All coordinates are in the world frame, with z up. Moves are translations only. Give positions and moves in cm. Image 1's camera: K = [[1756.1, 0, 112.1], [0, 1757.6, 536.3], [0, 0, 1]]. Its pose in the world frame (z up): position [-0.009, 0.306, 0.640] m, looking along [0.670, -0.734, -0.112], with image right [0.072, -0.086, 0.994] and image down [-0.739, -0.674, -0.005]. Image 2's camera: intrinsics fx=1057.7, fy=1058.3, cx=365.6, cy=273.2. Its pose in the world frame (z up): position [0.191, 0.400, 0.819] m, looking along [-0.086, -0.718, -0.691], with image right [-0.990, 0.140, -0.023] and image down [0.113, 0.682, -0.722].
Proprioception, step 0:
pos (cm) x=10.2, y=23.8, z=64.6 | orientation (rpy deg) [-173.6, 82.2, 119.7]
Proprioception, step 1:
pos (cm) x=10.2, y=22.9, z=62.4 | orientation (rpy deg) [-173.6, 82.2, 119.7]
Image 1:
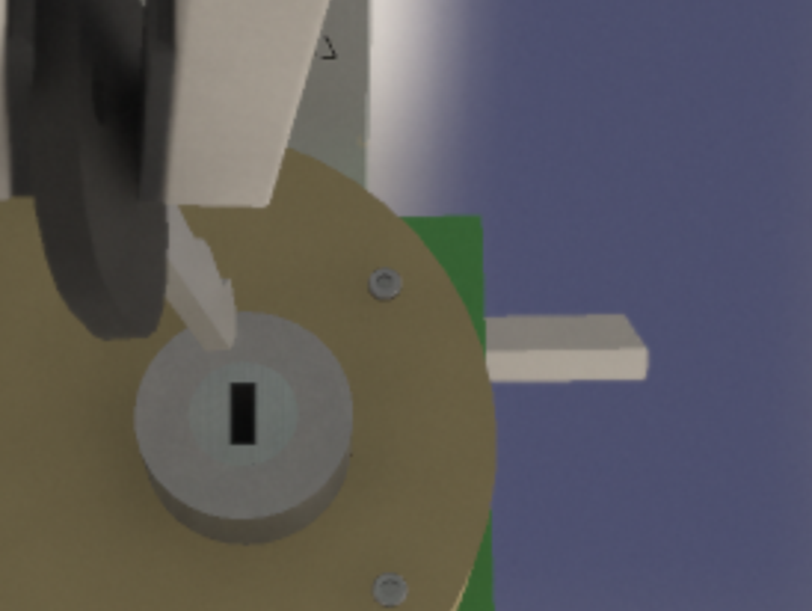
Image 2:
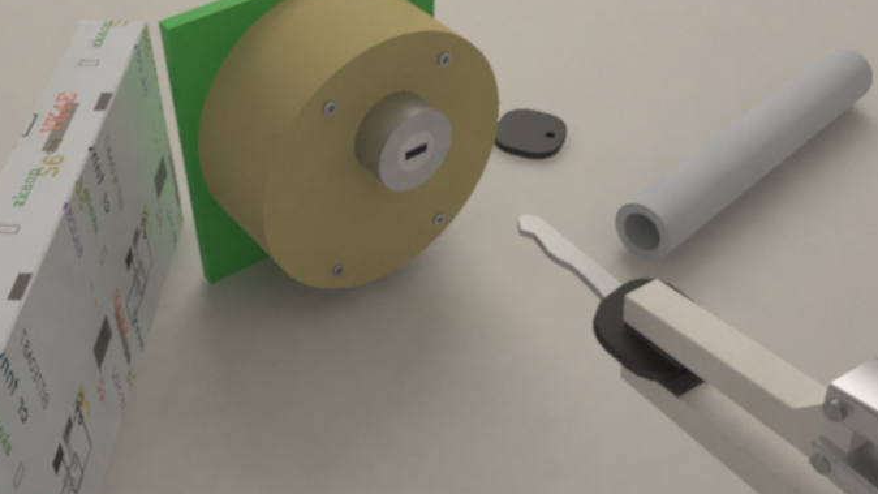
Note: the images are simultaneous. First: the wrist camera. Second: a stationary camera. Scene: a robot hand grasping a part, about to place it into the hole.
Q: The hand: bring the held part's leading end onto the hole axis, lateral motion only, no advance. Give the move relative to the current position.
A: x=0.4, y=0.2, z=0.0
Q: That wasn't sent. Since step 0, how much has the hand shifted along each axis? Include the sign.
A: x=0.0, y=-0.9, z=-2.2
